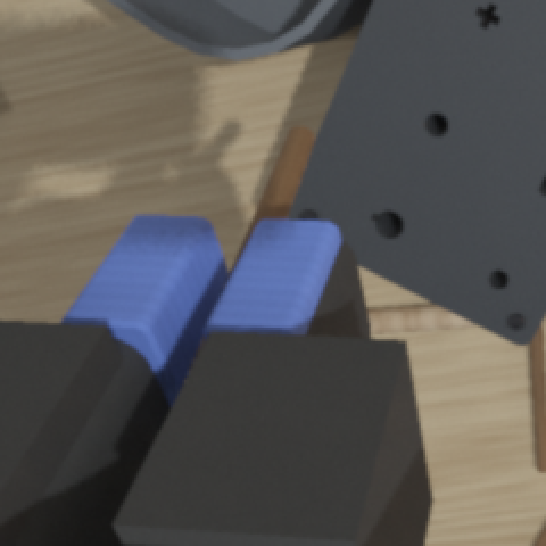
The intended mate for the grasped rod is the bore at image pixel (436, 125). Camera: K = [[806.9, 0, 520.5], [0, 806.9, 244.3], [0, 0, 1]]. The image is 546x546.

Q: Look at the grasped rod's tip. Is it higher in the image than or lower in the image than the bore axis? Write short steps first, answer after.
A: Leading end at (301, 137), bore at (436, 125)
Gap along the axis ≈ 45.2 mm
Pushed straight in, it lands at (372, 98)
Its miss has a component of 26.3 px toward the top of the picture
Scale that way ≈ 4.6 px/mm
Offset = 26.3 / 4.6 = 5.7 mm
Final answer: higher
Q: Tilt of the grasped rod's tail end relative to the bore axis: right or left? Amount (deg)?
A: right, 6°
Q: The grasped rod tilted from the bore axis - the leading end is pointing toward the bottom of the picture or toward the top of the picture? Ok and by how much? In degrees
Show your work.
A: Leading end at (301, 137)
20 mm back along its center line: (274, 206)
If it were straight, that would be at (252, 163)
The difference has a component of 44.6 px toward the bottom of the picture
At about 6.85 px/mm, that's 44.6 / 6.85 = 6.5 mm
Its tail end leans asin(6.5 / 20) = 19° that way, so its leading end points toward the top of the picture
Final answer: up, 19°
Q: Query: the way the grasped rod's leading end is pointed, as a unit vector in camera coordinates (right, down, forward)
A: [-0.02, -0.61, 0.80]
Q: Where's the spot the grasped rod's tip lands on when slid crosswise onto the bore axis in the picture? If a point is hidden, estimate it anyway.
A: (386, 172)
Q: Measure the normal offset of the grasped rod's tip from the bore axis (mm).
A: 15.0 mm
